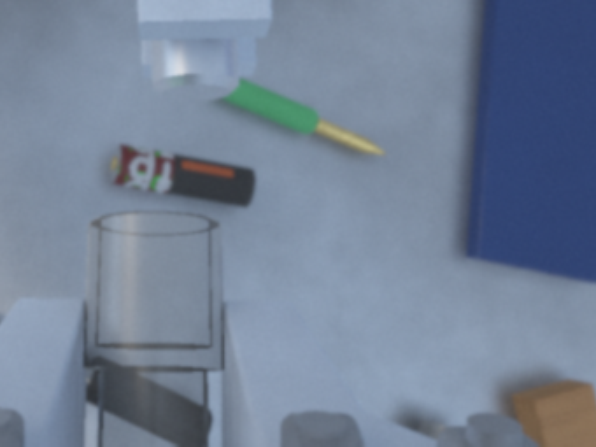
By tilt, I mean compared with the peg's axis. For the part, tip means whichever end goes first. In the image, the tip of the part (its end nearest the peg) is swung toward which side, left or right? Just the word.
right
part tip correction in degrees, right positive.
-2
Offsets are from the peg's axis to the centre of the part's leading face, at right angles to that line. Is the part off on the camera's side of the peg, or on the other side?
the camera's side
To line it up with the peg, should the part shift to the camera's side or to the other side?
the other side
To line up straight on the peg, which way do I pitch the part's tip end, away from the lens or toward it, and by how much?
Toward the lens, 5°
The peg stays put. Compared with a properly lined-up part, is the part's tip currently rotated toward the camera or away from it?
The tip is rotated 5° away from the camera.
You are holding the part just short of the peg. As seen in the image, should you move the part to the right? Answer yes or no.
Yes
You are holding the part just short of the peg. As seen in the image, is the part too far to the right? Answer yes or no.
No
